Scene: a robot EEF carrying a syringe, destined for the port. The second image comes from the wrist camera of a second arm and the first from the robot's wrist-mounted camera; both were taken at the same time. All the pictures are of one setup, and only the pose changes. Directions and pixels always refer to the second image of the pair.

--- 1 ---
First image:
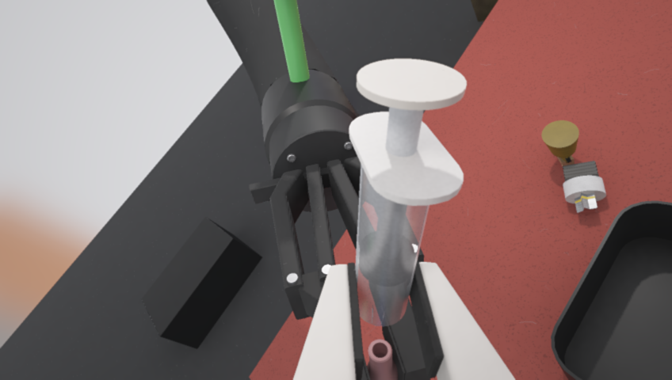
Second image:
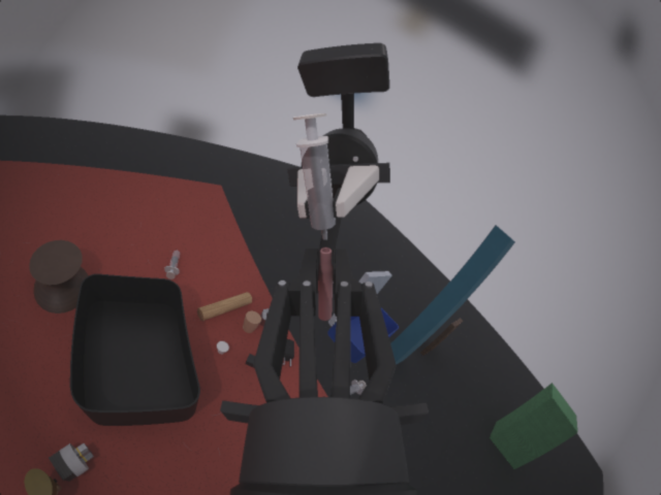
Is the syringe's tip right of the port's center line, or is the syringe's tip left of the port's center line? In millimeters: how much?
left, 0.7 mm

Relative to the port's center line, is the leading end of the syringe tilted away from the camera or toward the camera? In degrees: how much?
toward, 1 degree

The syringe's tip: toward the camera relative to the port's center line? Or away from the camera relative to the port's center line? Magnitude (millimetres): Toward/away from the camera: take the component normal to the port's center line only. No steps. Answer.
toward, 3.8 mm
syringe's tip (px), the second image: (325, 238)

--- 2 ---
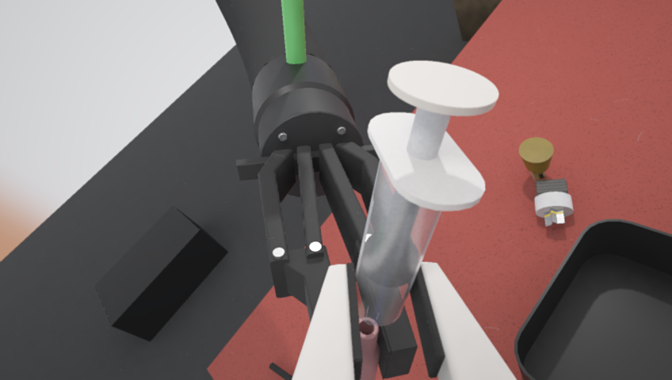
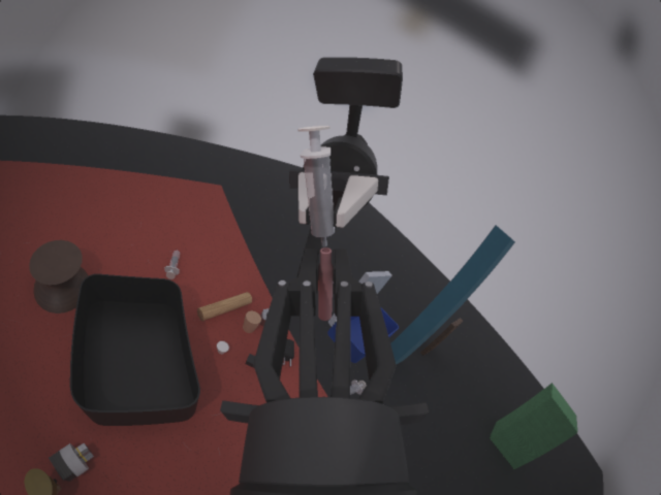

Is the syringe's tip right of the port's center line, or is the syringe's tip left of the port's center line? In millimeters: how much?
left, 1.2 mm

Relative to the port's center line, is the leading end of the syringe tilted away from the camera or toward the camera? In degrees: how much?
toward, 2 degrees

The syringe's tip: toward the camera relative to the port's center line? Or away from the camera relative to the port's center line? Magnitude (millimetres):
0.0 mm
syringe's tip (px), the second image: (324, 245)
